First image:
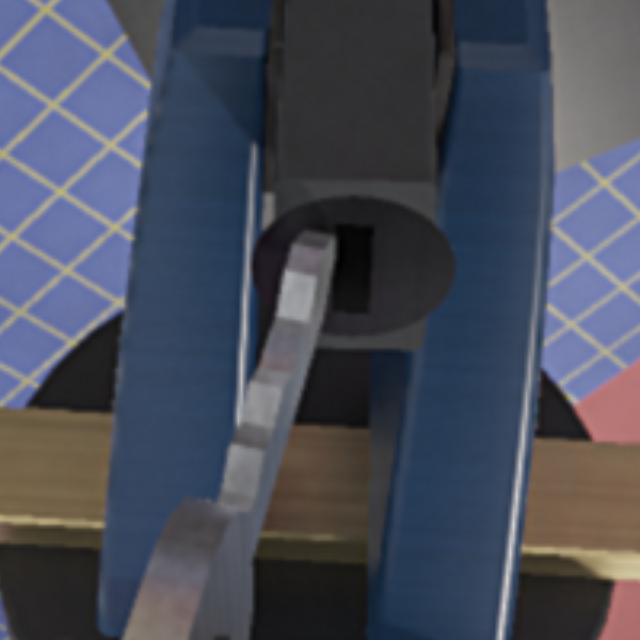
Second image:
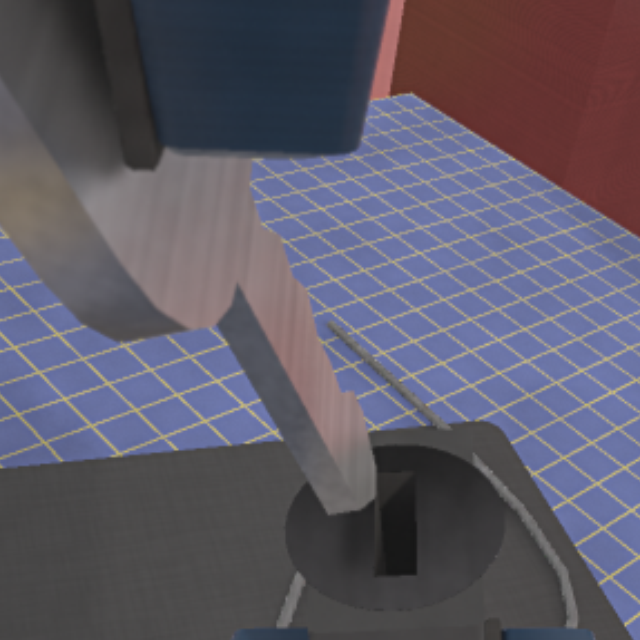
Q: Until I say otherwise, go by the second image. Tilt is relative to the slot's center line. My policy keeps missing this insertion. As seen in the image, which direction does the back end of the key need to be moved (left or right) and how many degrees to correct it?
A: Right, 13 degrees
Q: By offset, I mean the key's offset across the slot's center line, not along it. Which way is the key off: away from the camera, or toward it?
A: away
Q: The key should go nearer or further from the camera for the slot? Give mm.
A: Nearer, 3.3 mm.
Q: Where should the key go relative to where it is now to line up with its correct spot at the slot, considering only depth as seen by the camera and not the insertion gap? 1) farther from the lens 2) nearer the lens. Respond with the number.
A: 2
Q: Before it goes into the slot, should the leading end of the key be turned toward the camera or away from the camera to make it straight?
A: toward
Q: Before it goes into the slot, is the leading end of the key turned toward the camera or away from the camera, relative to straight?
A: away
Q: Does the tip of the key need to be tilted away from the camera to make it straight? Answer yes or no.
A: no
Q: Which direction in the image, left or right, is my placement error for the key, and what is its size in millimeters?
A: Left, 2.1 mm
